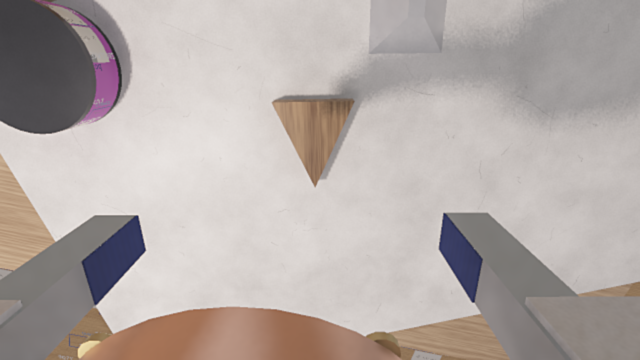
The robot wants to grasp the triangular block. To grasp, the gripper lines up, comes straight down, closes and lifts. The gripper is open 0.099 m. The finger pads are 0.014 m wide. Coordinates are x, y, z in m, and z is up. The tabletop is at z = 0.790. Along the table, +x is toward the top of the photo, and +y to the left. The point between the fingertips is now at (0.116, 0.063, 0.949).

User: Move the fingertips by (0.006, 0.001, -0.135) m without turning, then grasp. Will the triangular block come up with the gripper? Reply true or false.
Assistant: false

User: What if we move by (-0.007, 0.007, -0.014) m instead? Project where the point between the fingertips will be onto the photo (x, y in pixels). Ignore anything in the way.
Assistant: (277, 229)

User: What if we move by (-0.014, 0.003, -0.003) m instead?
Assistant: (285, 264)

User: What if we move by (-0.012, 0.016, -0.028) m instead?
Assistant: (259, 224)
